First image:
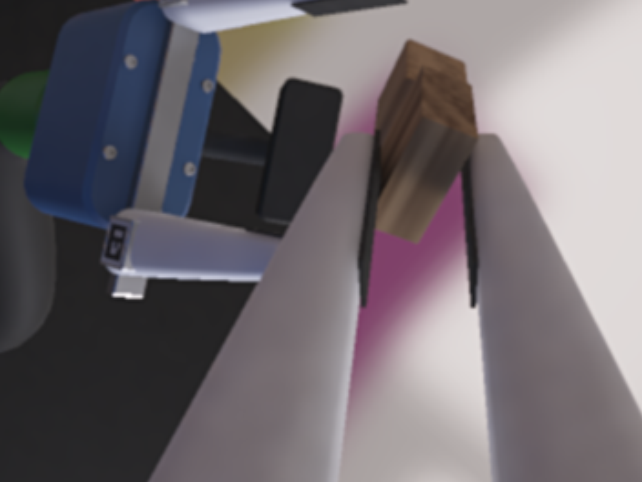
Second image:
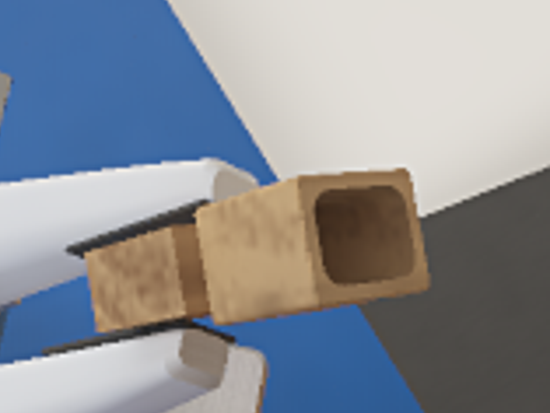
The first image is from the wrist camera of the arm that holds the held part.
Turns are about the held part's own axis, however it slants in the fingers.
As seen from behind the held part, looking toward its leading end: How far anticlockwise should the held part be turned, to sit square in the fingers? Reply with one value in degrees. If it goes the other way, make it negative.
25
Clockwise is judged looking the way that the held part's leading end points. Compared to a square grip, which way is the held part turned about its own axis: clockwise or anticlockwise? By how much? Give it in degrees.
clockwise, 25°
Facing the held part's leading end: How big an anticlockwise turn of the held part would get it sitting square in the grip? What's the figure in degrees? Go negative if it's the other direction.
-25
